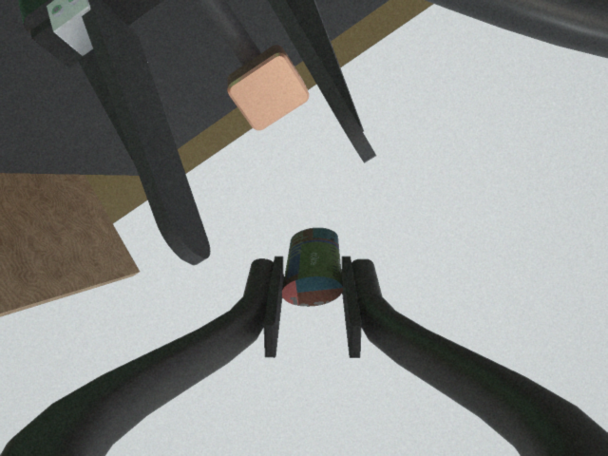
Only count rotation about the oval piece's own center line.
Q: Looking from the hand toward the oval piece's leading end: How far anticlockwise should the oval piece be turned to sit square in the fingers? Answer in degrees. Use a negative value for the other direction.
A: -7
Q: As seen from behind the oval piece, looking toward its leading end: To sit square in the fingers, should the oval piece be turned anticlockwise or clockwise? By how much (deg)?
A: Clockwise, 7 degrees
